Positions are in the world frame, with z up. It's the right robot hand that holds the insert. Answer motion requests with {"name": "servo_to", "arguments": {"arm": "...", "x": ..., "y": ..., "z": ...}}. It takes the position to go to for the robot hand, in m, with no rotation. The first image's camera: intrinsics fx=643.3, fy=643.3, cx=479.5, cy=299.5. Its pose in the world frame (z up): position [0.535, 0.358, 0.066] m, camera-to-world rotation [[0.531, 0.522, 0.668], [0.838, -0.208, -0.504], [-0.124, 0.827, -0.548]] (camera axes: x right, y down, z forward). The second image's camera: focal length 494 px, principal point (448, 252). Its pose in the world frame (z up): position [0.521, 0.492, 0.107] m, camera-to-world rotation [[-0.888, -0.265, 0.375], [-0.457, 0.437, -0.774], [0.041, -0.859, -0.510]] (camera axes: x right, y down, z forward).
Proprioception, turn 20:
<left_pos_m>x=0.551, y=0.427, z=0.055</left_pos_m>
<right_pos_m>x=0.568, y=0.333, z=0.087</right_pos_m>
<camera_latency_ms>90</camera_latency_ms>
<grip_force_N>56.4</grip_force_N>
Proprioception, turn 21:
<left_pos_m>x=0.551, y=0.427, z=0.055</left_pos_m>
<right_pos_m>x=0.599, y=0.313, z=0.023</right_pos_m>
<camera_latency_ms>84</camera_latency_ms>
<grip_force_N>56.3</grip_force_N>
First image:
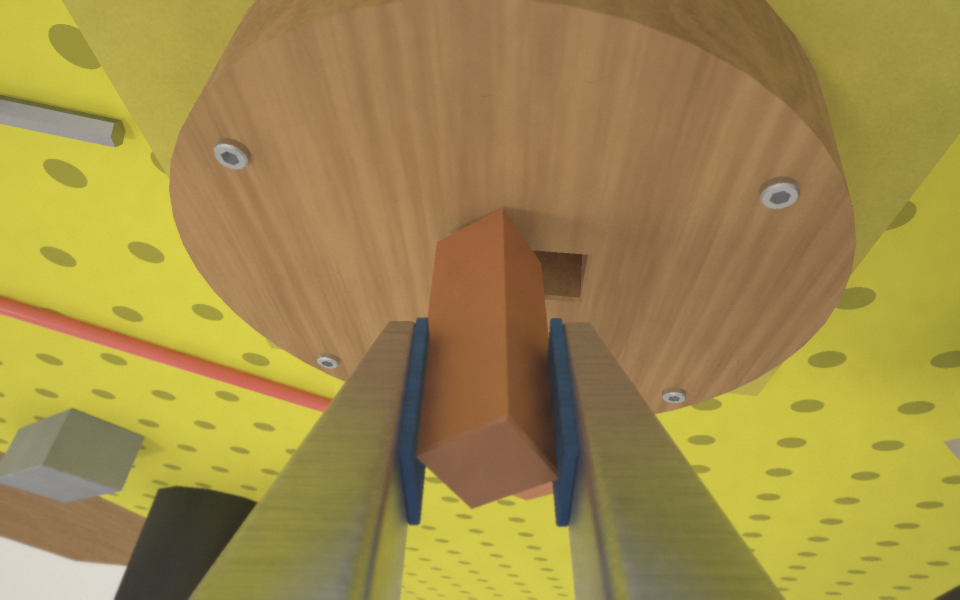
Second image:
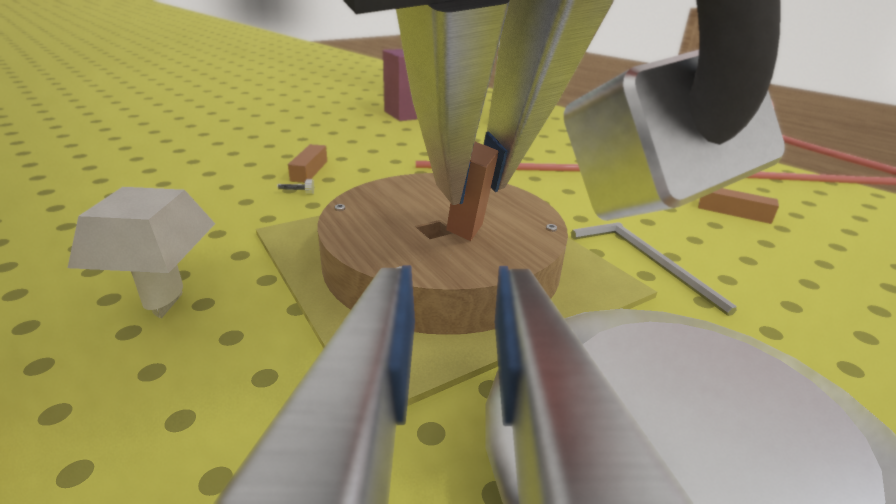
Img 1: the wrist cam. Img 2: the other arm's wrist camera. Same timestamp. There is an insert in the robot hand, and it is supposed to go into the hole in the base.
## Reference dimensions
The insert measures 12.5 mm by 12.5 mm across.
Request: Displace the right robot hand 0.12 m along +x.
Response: {"name": "servo_to", "arguments": {"arm": "right", "x": 0.719, "y": 0.313, "z": 0.023}}
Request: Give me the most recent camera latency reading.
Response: 84 ms
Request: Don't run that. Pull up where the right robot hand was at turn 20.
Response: x=0.568, y=0.333, z=0.087
